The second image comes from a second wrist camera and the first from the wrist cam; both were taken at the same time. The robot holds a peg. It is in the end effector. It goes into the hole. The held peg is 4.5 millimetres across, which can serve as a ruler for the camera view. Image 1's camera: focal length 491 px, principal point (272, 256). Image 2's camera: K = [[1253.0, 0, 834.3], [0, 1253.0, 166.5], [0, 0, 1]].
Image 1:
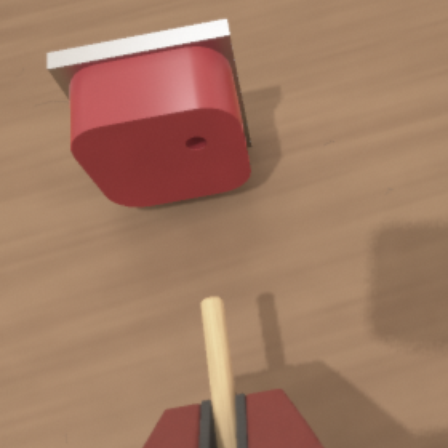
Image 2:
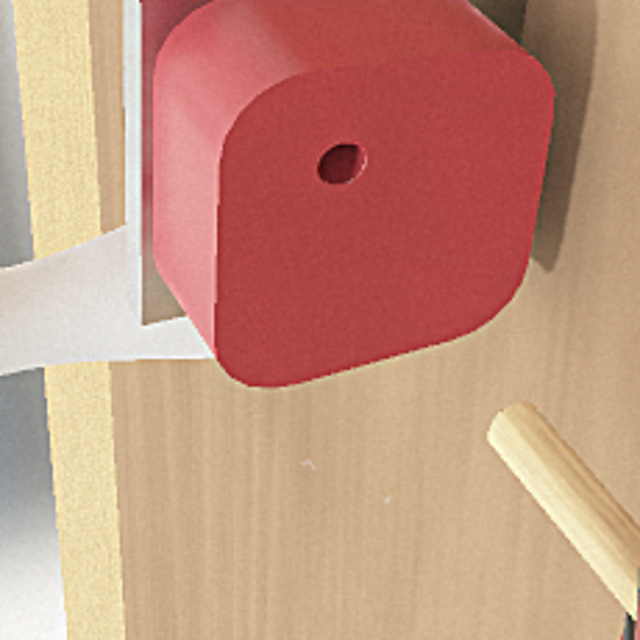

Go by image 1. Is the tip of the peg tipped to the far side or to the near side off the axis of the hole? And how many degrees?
0 deg
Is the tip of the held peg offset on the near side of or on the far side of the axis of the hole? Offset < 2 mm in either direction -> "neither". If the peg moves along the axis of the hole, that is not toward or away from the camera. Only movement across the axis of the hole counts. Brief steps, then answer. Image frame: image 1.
Image 1: tip at (211, 299), hole at (196, 143)
Image 2: tip at (509, 420), hole at (342, 164)
Let g be the gap along the axis, d the offset away from image 1's camera, and s the offset to the right in image 1
s ≈ -1.1 mm
In image 1 it looks 30.1 mm out along the axis: 0.81 g + 0.59 d = 30.1
In image 2 it looks -3.6 mm across the axis (right is positive): 0.71 d + 0.7 s = -3.6
Solving: g = 40.1 mm, d = -4.0 mm
So: Near side
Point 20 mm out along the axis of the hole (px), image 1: (206, 218)
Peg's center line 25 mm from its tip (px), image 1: (228, 431)
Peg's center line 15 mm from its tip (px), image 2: (613, 543)
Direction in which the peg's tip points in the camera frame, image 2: [-0.66, -0.50, 0.56]
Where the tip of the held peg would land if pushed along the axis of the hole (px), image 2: (302, 175)
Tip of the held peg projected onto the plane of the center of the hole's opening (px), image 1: (190, 133)
